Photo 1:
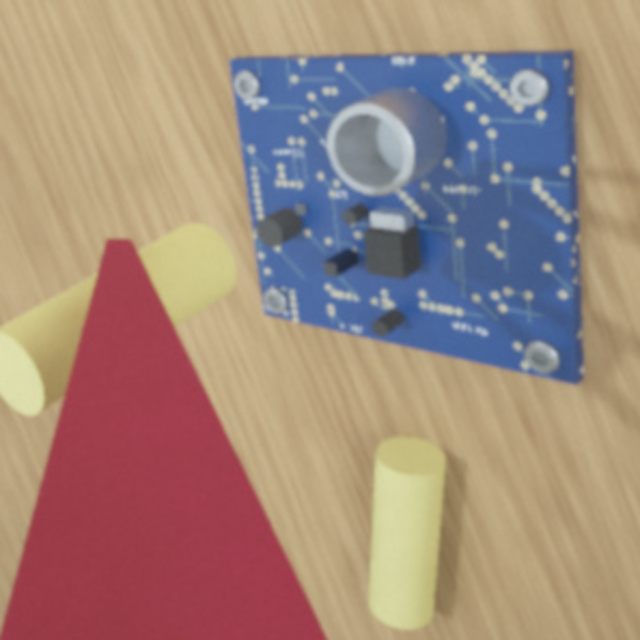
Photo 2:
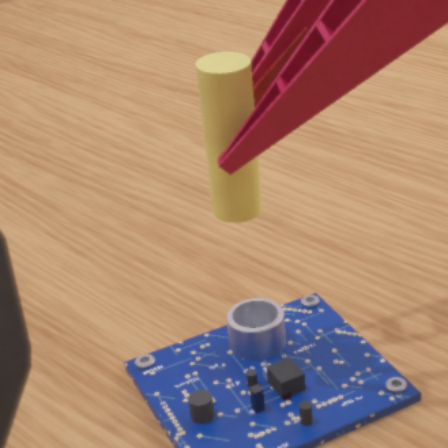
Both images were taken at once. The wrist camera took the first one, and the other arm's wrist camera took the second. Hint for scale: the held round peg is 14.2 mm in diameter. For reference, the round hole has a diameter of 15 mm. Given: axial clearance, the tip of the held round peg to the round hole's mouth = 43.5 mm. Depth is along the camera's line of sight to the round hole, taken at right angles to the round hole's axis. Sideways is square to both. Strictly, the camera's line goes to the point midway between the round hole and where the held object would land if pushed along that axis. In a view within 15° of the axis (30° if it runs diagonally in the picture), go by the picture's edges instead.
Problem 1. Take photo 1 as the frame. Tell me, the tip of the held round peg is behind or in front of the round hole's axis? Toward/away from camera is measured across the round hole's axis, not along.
Behind

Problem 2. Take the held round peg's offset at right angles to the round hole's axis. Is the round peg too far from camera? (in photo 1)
Yes

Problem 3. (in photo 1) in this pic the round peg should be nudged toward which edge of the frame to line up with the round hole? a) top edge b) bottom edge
a

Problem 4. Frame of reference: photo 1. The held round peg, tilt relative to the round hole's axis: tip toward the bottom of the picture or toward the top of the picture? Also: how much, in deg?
Up, 1°

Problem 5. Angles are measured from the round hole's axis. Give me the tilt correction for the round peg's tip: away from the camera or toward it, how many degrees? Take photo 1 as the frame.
Away from the camera, 2°

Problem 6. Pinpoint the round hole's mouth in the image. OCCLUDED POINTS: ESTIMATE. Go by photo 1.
(367, 150)

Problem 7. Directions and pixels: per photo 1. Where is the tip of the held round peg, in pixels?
(204, 260)

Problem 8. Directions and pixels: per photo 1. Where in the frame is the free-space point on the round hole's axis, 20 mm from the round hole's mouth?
(305, 183)

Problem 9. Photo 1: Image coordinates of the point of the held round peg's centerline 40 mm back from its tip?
(34, 360)

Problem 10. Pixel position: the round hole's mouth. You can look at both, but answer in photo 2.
(255, 314)

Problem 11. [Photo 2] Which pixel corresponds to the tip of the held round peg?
(237, 209)

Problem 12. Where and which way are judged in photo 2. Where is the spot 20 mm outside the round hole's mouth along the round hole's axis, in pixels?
(250, 262)

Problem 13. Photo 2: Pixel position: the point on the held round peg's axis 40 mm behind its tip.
(224, 78)

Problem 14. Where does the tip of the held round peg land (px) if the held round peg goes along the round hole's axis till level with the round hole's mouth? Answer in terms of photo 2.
(249, 329)

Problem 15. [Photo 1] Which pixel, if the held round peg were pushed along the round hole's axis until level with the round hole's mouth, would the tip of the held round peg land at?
(347, 181)

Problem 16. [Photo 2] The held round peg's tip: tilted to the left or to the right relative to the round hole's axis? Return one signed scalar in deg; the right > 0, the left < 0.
0

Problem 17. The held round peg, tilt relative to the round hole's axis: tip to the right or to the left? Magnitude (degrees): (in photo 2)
0°
